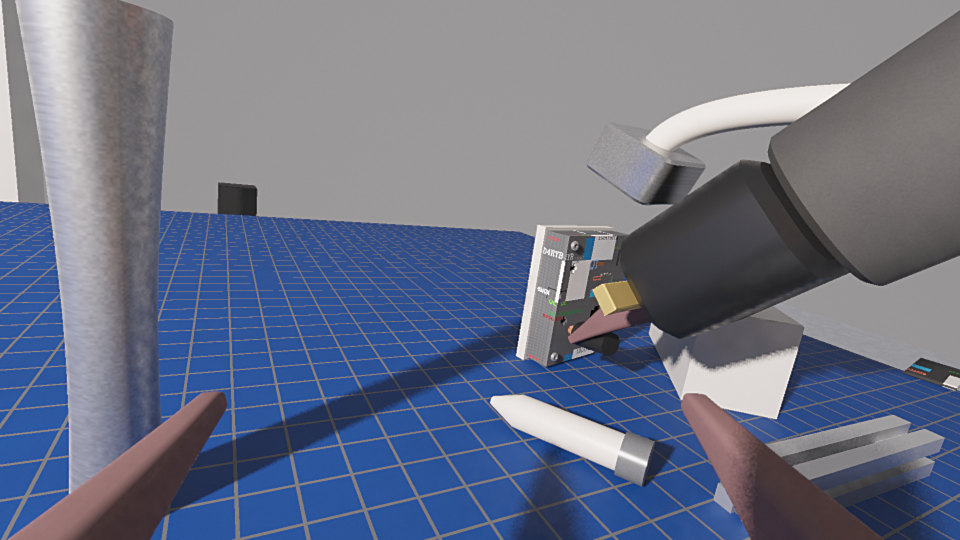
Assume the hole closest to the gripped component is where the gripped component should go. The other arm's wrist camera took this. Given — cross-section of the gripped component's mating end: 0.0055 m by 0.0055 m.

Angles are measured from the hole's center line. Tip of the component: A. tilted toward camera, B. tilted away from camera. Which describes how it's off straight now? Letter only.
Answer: B

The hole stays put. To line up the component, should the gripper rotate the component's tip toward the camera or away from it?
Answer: Rotate the tip 13° toward the camera.

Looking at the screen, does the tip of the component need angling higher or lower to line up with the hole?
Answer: Higher

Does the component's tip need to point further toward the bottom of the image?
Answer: No

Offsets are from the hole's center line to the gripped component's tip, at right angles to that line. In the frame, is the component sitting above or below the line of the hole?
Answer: Below

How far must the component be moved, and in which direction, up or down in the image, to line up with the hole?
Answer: 3.0 mm up

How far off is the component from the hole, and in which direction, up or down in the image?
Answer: 3.0 mm down
